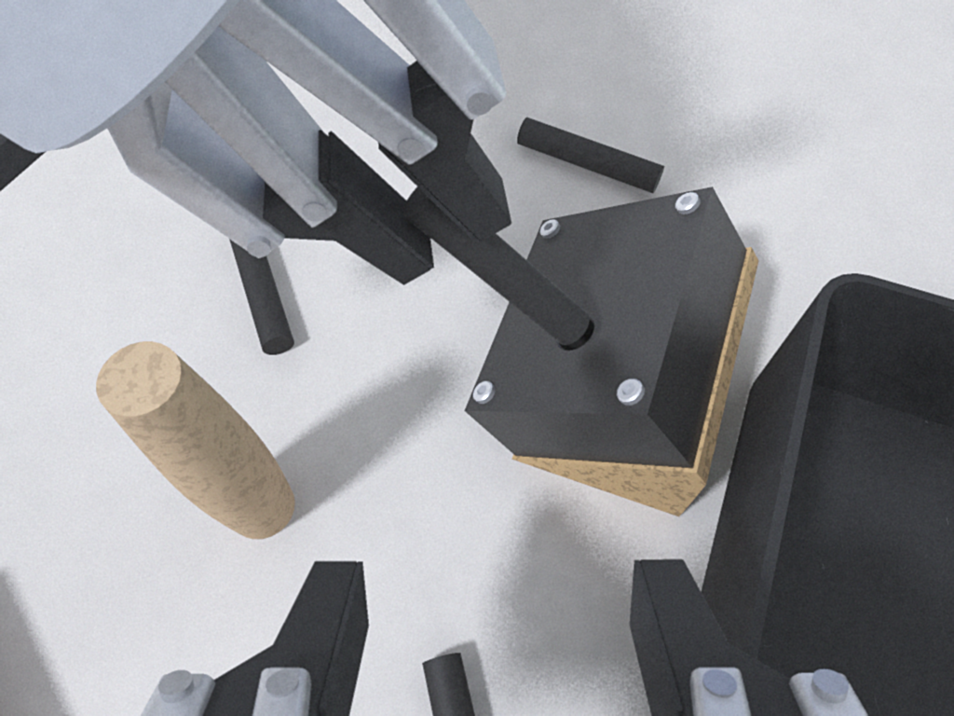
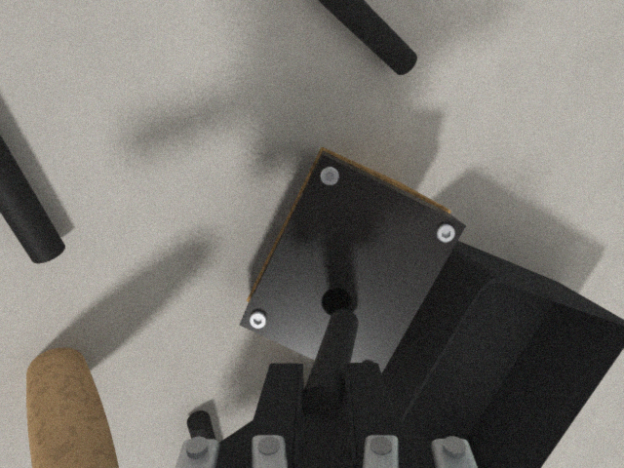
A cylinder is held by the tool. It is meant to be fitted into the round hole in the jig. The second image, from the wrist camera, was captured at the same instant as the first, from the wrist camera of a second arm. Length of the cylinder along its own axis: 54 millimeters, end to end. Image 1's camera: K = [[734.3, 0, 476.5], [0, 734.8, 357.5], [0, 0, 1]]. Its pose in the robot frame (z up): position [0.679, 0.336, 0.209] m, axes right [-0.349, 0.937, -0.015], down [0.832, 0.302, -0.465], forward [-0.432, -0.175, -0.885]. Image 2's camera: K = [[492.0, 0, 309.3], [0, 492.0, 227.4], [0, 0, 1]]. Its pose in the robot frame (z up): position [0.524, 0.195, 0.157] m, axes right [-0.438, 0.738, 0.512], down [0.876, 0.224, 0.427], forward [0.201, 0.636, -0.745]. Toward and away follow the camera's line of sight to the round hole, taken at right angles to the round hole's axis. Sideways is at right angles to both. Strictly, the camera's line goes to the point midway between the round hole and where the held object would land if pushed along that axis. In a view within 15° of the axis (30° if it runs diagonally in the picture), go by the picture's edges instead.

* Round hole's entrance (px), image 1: (575, 332)
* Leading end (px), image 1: (572, 327)
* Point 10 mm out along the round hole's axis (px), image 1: (556, 310)
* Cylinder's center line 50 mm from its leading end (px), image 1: (431, 208)
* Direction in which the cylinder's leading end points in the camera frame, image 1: [0.69, 0.50, 0.53]
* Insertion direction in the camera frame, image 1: [0.57, 0.55, 0.61]
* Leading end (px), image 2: (344, 322)
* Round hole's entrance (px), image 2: (336, 302)
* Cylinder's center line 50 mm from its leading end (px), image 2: (322, 396)
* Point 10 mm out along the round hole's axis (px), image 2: (337, 312)
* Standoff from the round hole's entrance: 0.0069 m
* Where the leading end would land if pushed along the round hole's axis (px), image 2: (343, 315)
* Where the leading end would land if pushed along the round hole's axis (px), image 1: (585, 342)
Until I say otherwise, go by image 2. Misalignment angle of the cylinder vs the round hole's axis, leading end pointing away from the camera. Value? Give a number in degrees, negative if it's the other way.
1
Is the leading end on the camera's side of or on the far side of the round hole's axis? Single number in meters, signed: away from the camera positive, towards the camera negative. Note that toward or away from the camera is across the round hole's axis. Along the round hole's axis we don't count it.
0.0053
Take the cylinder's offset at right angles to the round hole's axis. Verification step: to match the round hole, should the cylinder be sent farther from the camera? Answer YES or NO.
NO
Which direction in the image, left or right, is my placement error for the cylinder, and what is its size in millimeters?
Right, 2.0 mm
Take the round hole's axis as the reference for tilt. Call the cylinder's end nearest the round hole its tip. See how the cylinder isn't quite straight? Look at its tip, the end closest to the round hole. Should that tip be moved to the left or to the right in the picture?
Left
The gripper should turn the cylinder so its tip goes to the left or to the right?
So the tip goes to the left.
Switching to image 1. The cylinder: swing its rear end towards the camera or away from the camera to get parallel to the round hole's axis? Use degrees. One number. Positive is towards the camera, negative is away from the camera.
4
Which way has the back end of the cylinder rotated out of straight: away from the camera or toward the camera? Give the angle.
Away from the camera, 4°
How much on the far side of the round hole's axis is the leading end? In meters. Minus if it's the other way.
-0.0056
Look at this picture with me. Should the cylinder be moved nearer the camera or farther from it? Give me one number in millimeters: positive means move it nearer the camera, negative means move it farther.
-5.6 mm
